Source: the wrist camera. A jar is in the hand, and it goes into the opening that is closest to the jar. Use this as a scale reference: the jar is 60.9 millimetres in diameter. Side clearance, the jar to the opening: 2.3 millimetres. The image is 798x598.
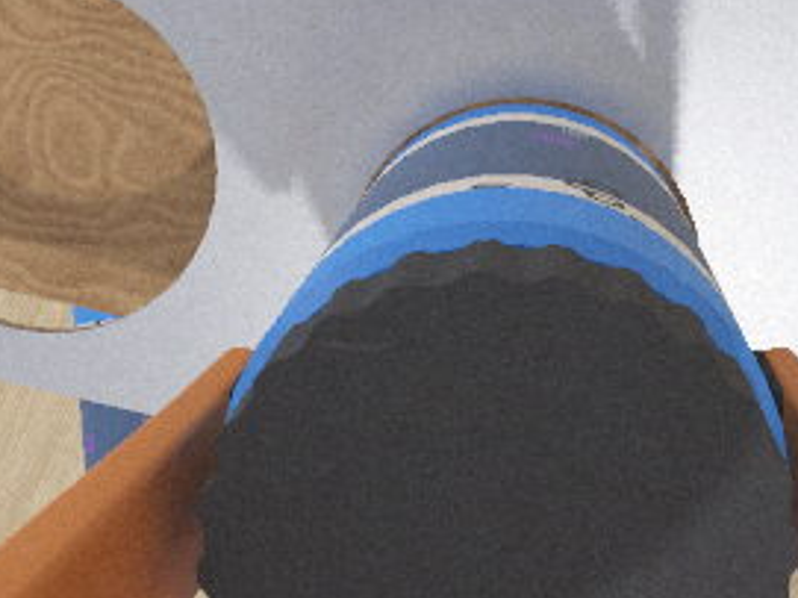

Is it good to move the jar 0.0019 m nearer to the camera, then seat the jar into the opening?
Not yet. That move goes the wrong way. Move the jar 0.0019 m further from the camera. Then guide it straight in.
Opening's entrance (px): x=523, y=277
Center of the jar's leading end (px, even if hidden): x=521, y=272
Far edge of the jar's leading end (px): x=509, y=419
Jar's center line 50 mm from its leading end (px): x=514, y=366
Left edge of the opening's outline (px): x=344, y=262
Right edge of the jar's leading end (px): x=678, y=285
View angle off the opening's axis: 15 degrees
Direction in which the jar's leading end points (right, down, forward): [0.00, -0.28, 0.96]
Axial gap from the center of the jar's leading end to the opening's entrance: 0.0041 m
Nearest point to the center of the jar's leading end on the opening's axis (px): x=522, y=283
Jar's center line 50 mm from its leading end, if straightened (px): x=513, y=366
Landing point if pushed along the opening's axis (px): x=521, y=266
